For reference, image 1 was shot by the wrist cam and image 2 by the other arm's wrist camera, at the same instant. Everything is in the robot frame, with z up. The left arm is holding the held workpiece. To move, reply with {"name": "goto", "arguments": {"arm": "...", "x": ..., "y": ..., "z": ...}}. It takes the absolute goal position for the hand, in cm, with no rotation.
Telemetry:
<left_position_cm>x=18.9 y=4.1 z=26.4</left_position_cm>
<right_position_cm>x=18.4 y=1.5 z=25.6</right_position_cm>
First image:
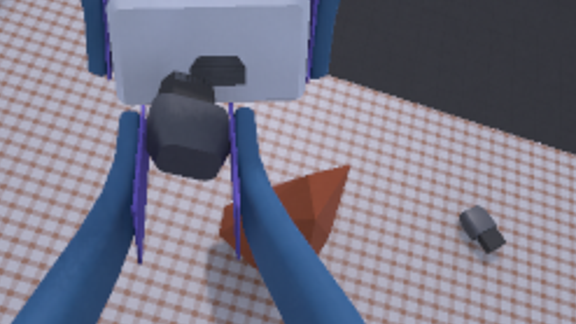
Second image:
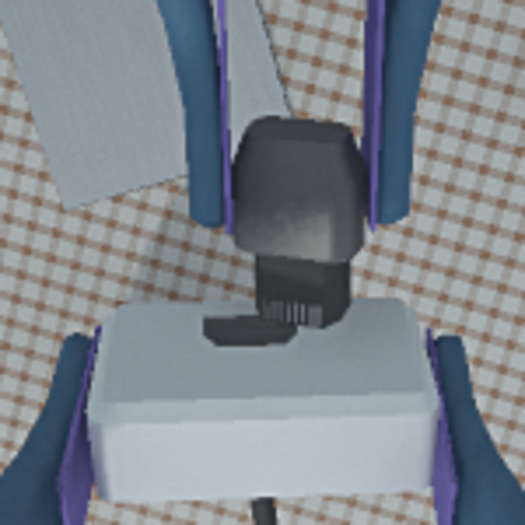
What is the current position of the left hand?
x=18.9 y=4.1 z=26.4
